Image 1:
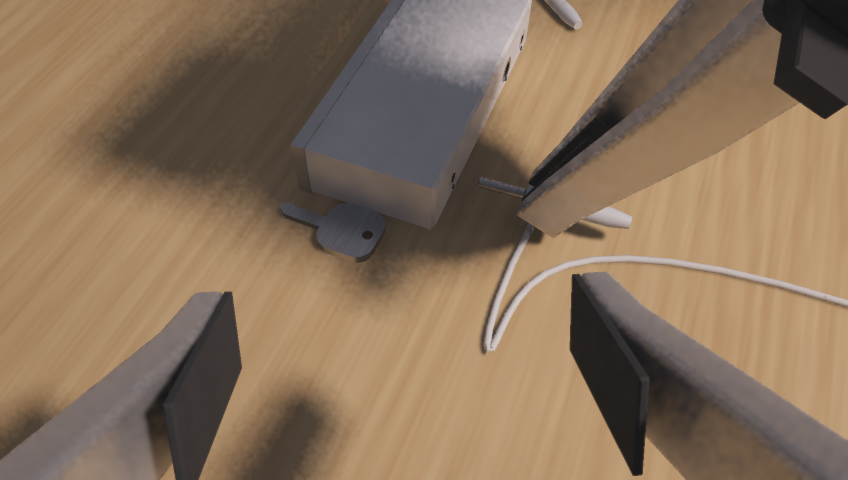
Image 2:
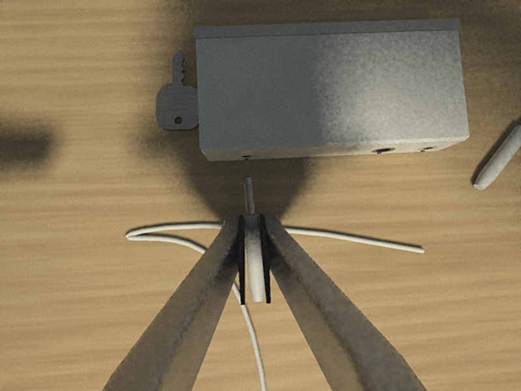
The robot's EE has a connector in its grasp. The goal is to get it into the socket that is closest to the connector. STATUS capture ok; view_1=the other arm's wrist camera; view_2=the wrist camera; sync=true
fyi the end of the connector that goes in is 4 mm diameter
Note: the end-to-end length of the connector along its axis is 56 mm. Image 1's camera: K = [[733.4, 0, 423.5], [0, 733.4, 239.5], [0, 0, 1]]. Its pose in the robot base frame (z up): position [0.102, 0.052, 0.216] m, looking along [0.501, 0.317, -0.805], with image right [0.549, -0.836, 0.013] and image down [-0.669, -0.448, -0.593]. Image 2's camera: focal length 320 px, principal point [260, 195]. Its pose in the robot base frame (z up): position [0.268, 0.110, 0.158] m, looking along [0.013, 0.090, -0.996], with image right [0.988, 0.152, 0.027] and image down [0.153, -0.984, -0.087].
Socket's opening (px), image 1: [453, 177]
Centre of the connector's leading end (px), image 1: [478, 181]
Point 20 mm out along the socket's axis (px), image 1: [504, 193]
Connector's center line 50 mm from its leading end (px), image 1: [613, 218]
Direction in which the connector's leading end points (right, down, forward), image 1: [-0.94, -0.27, 0.19]
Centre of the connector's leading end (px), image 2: [247, 176]
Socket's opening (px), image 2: [246, 156]
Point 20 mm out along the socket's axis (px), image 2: [248, 198]
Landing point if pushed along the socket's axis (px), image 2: [246, 155]
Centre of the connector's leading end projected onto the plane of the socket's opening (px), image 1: [453, 174]
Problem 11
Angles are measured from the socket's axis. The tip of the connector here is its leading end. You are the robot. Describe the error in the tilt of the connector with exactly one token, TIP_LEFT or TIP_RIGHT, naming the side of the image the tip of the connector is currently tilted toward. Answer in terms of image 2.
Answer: TIP_LEFT
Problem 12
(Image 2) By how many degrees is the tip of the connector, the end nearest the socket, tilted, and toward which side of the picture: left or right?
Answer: 2° to the left
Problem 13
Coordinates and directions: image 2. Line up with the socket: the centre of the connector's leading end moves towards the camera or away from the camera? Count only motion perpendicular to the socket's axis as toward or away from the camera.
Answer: Away
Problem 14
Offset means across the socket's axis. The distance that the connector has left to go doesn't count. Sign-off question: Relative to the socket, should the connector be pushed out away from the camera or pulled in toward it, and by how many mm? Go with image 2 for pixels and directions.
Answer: Out away from the camera, 1.9 mm
